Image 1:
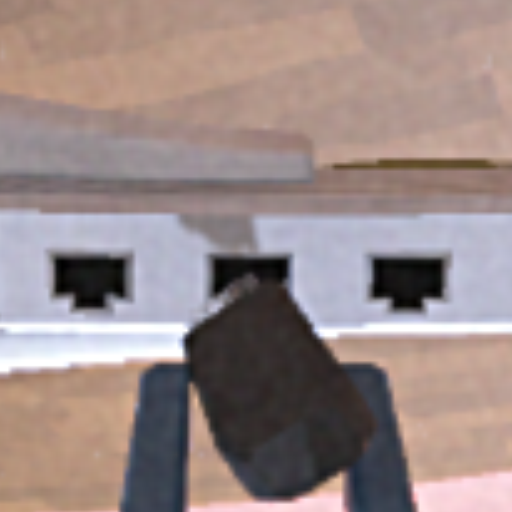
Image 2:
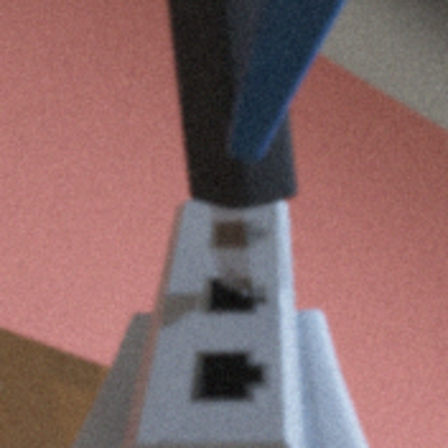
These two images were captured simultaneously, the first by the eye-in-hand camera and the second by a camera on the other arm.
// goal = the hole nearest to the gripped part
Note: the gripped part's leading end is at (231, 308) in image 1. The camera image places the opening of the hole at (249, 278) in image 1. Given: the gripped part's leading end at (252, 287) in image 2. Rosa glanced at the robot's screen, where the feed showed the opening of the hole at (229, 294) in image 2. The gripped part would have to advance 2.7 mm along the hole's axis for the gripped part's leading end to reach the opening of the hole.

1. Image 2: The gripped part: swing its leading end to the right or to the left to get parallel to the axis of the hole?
left

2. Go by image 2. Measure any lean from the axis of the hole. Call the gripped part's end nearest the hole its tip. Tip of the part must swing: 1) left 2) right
1

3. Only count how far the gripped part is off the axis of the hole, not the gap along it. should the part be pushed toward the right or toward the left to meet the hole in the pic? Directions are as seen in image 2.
toward the left

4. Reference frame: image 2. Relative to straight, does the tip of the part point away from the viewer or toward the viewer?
toward

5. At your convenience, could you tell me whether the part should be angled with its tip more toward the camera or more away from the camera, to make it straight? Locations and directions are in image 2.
Away

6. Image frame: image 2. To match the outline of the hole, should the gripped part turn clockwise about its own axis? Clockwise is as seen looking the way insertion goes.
yes

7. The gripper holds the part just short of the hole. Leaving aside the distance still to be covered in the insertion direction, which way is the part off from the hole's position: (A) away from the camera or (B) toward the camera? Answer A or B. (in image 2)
B
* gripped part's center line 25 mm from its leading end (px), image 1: (260, 364)
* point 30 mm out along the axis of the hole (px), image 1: (252, 360)
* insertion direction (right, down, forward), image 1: [0.00, -0.17, 0.98]
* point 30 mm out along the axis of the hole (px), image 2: (224, 123)
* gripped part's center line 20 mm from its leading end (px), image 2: (239, 167)
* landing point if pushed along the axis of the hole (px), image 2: (253, 302)
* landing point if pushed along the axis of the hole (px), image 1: (231, 301)

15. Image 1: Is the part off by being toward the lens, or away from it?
Away from the lens, 3.9 mm.

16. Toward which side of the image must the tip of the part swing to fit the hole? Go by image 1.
Right

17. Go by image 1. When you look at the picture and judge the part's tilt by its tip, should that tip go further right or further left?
The tip should go further right.
